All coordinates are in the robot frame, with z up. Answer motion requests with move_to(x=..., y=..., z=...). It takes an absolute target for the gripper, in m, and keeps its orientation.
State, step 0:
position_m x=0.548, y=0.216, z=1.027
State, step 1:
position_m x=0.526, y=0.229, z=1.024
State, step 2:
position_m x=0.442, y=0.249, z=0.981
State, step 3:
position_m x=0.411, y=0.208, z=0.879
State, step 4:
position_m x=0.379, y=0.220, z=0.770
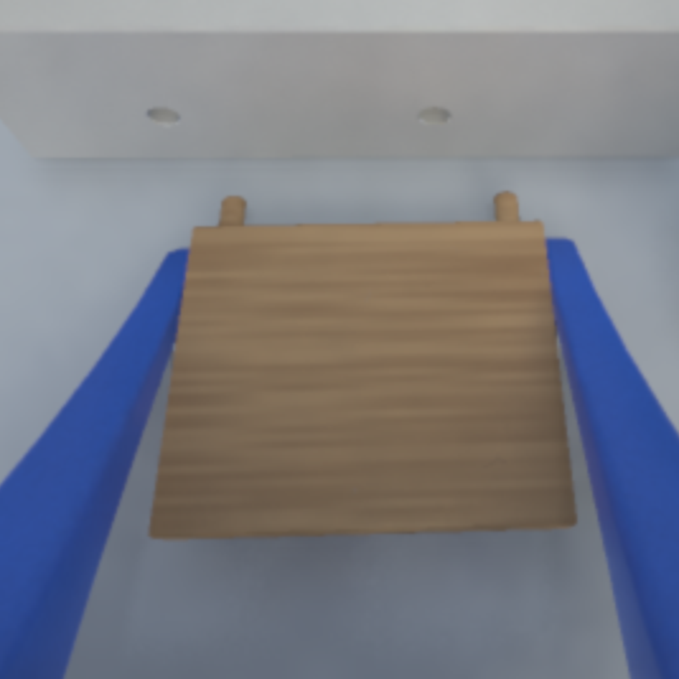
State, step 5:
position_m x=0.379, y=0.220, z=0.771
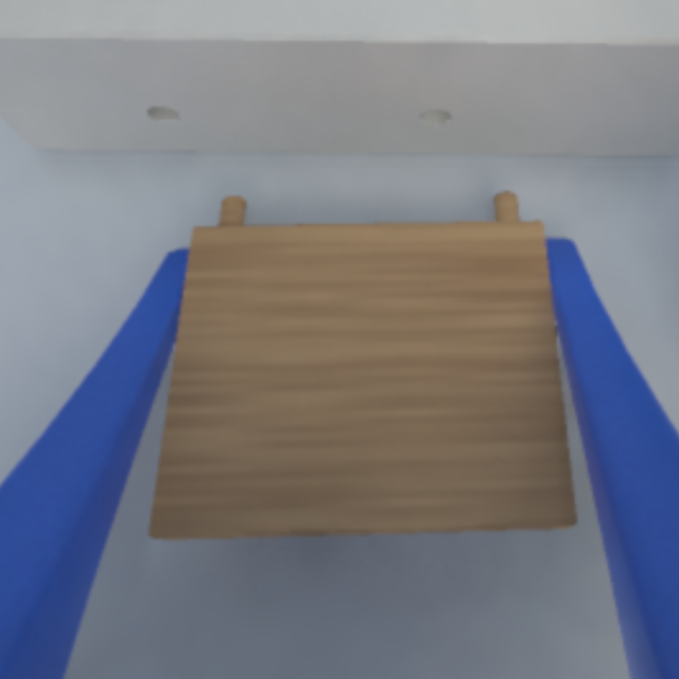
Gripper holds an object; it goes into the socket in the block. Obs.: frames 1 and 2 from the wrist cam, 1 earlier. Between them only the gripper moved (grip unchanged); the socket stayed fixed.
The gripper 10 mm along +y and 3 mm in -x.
move_to(x=0.376, y=0.230, z=0.771)
